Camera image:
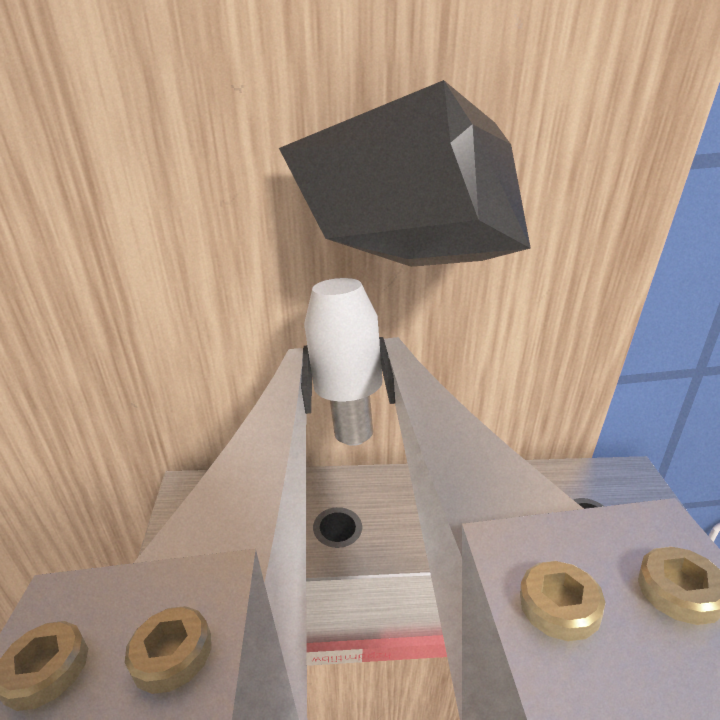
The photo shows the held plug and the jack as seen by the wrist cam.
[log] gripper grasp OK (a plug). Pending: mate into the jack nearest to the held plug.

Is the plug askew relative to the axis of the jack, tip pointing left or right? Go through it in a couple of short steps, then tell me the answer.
Tip at [354, 437]
30 mm back along its center line: [339, 312]
If it were straight, that would be at [358, 319]
The difference has a component of 18.6 px left
At about 5.16 px/mm, that's 18.6 / 5.16 = 3.6 mm
Its tail end leans asin(3.6 / 30) = 7° that way, so its tip points right
=> Right
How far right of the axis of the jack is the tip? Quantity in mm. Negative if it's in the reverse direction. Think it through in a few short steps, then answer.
Tip at [354, 437], jack at [337, 526]
Gap along the axis ≈ 27.6 mm
Pushed straight in, it lands at [351, 519]
Its miss has a component of 13.9 px right
Scale that way ≈ 3.99 px/mm
Offset = 13.9 / 3.99 = 3.5 mm
=> 3.5
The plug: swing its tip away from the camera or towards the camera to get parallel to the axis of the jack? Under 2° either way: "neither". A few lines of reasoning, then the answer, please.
Tip at [354, 437]
30 mm back along its center line: [339, 312]
If it were straight, that would be at [358, 319]
The difference has a component of 8.8 px away from the camera
At about 2.52 px/mm, that's 8.8 / 2.52 = 3.5 mm
Its tail end leans asin(3.5 / 30) = 7° that way, so its tip points towards the camera
=> Away
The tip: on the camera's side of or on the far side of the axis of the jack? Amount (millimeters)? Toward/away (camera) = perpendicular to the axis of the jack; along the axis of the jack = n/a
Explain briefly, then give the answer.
Tip at [354, 437], jack at [337, 526]
Gap along the axis ≈ 27.6 mm
Pushed straight in, it lands at [351, 519]
Its miss has a component of 8.0 px away from the camera
Scale that way ≈ 3.25 px/mm
Offset = 8.0 / 3.25 = 2.5 mm
=> 2.5 mm to the far side
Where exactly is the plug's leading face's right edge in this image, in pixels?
[368, 436]
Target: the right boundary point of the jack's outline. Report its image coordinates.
[355, 527]
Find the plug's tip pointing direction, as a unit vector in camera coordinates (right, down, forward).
[0.09, 0.88, 0.46]
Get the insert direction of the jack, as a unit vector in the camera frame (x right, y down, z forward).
[-0.03, 0.83, 0.56]
